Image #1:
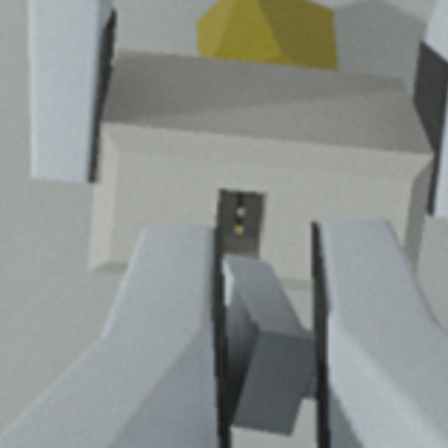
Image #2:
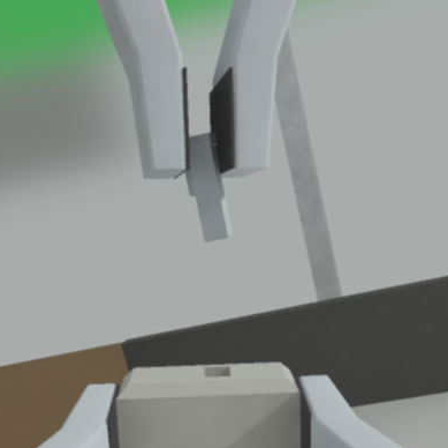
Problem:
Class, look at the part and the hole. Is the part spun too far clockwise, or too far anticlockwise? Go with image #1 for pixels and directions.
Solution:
clockwise
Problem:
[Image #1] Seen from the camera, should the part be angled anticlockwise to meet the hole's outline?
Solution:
Yes
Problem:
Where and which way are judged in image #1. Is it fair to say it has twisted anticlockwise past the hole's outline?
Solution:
No
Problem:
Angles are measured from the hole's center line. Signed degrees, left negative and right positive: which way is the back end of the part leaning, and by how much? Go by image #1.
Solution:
+9°
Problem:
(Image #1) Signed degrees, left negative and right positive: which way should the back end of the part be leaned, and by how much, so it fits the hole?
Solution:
-9°
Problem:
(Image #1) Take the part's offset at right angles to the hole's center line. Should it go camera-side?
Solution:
No.
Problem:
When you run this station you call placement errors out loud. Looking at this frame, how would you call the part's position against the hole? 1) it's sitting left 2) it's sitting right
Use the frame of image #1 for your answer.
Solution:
1
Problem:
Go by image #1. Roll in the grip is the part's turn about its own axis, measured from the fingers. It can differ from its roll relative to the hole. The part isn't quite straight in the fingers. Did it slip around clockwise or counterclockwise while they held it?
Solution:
It slipped around clockwise, 18 degrees.
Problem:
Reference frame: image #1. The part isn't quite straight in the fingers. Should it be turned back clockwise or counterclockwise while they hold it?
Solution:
It should be turned back counterclockwise, 18 degrees.
